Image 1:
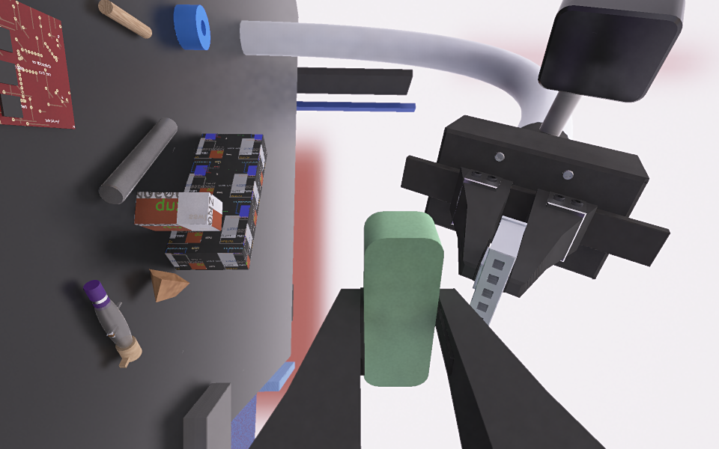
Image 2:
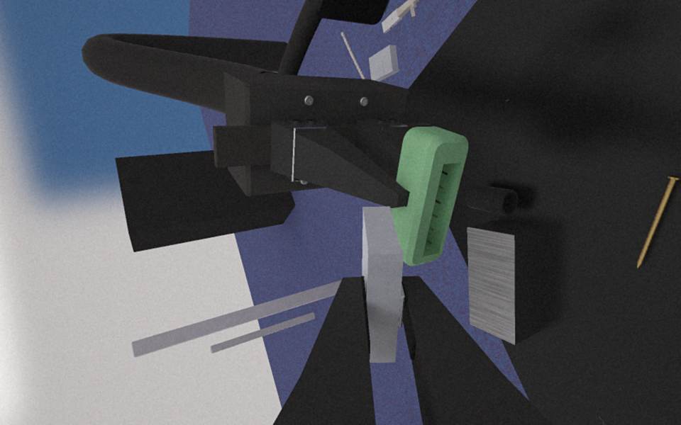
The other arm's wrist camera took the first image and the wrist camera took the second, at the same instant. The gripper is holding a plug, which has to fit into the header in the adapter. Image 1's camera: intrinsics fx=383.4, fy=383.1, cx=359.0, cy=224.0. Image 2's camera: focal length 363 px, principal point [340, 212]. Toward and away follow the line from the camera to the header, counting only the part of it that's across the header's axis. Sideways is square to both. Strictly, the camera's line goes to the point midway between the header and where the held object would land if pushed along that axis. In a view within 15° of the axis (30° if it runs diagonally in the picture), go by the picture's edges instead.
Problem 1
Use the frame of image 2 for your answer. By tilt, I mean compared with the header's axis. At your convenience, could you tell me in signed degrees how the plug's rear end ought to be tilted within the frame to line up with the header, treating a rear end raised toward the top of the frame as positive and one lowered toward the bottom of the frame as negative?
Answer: +19°
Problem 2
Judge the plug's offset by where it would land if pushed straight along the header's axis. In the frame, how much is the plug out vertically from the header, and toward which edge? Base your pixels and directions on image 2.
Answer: 27.5 mm, toward the bottom edge
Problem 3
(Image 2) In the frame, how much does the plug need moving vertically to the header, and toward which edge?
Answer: 27.5 mm, toward the top edge
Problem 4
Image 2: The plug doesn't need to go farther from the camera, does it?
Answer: Yes, it does.
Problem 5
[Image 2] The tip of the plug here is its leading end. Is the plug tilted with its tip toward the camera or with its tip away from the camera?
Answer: It's tilted 21° with its tip away from the camera.
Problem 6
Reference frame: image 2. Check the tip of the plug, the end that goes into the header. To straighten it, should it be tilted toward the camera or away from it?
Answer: Toward the camera
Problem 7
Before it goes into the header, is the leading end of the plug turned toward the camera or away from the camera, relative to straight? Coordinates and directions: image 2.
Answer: away
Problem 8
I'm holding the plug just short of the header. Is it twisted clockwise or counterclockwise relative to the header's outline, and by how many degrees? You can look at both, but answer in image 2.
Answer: Counterclockwise, 7 degrees.
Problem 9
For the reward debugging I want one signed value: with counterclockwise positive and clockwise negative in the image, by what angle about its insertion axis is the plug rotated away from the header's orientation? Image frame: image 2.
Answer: 7°
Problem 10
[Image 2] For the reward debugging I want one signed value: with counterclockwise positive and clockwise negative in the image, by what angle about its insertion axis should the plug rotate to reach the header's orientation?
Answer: -7°
